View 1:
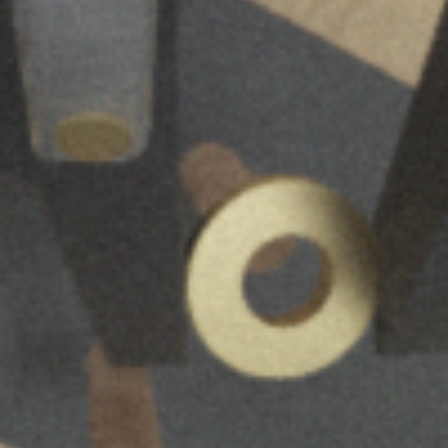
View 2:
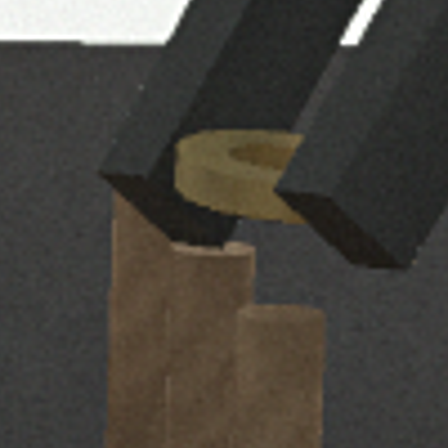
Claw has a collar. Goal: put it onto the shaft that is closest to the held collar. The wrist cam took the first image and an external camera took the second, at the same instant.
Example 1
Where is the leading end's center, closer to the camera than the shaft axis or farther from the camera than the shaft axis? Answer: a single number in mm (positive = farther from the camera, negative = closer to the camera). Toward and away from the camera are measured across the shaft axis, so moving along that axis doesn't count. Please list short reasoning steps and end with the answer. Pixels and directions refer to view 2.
View 2: leading end at [273, 195], shaft at [280, 312]
View 1: leading end at [275, 271], shaft at [259, 234]
Let g be the gap along the axis, d the offset away from view 2's camera, and s the offset to the right in view 2
s ≈ -1.2 mm
In view 2 it looks 11.8 mm out along the axis: 0.98 g + 0.2 d = 11.8
In view 1 it looks 4.1 mm out along the axis: 0.28 g - 0.94 d - 0.21 s = 4.1
Solving: g = 12.1 mm, d = -0.5 mm
Answer: -0.5

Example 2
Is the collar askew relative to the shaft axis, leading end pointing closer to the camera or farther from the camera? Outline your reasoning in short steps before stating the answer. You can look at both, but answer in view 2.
If it were straight, the collar would be seen about 80° from end-on
It's seen about 75° from end-on
Its rear end leans 80 - 75 = 5° closer to the camera, so its leading end points farther from the camera
Answer: farther

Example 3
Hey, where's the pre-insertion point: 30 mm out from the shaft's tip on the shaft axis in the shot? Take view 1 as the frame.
[318, 308]

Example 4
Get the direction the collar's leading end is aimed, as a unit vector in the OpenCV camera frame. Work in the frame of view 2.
[-0.08, 0.98, 0.19]

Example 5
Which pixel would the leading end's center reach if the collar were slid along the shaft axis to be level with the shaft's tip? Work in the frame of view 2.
[269, 313]

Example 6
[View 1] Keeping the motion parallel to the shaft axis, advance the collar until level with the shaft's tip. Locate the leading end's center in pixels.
[256, 244]
